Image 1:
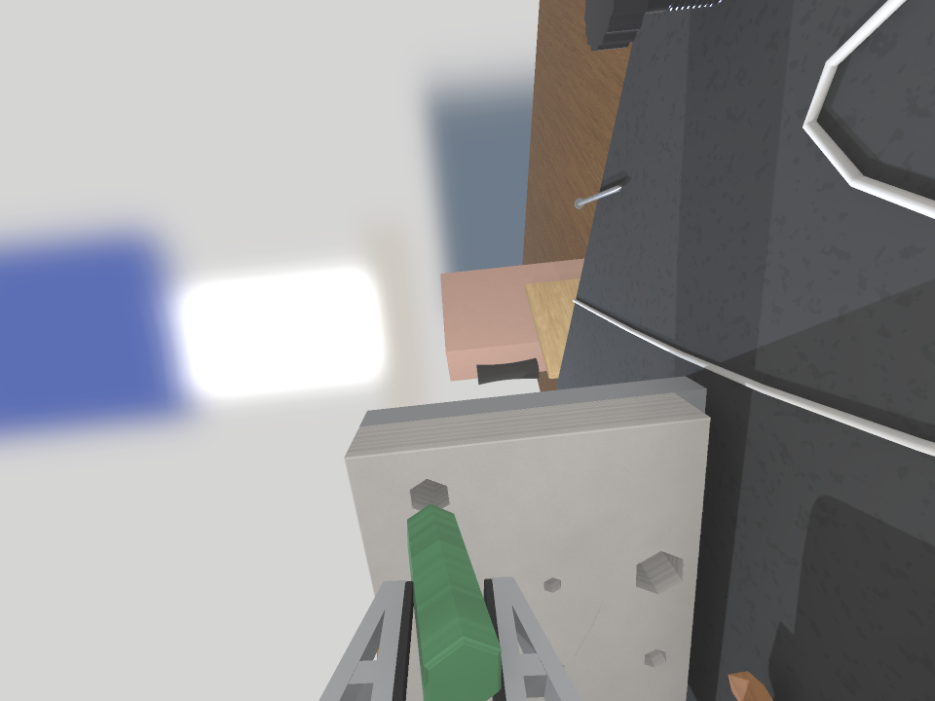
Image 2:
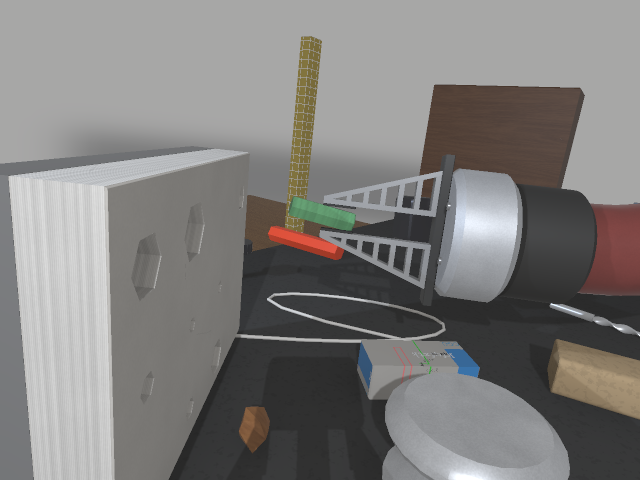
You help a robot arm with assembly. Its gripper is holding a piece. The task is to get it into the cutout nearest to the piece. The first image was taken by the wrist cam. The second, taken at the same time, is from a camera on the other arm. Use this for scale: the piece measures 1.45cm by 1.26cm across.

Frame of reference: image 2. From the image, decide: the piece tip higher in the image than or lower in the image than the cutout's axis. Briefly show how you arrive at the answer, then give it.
Tip at [290, 205], cutout at [241, 197]
Gap along the axis ≈ 30.1 mm
Pushed straight in, it lands at [245, 200]
Its miss has a component of 2.2 px toward the bottom of the picture
Scale that way ≈ 1.56 px/mm
Offset = 2.2 / 1.56 = 1.4 mm
Final answer: Lower
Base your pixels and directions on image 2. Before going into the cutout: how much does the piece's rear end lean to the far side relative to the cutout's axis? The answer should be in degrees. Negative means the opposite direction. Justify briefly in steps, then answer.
If it were straight, the piece would be seen about 86° from end-on
It's seen about 96° from end-on
Its rear end leans 96 - 86 = 10° to the far side, so its tip points to the near side
Final answer: 10
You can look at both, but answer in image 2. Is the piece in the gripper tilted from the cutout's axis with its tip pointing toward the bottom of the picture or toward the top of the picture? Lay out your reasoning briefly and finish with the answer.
Tip at [290, 205]
30 mm back along its center line: [333, 217]
If it were straight, that would be at [336, 210]
The difference has a component of 7.6 px toward the bottom of the picture
At about 1.51 px/mm, that's 7.6 / 1.51 = 5.0 mm
Its rear end leans asin(5.0 / 30) = 10° that way, so its tip points toward the top of the picture
Final answer: Up
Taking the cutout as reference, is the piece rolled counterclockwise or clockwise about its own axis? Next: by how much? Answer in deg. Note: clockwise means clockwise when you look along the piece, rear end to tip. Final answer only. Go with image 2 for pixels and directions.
6° clockwise
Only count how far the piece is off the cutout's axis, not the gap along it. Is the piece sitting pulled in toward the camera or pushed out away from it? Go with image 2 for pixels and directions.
Pushed out away from the camera, 13.5 mm.
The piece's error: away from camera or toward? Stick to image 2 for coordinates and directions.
Away from the camera.
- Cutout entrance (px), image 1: [429, 497]
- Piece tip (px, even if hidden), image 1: [430, 528]
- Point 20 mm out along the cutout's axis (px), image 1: [425, 540]
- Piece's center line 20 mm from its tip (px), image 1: [441, 579]
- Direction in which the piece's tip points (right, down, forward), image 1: [-0.22, -0.10, 0.97]
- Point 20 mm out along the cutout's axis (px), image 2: [273, 201]
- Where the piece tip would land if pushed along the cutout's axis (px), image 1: [435, 464]
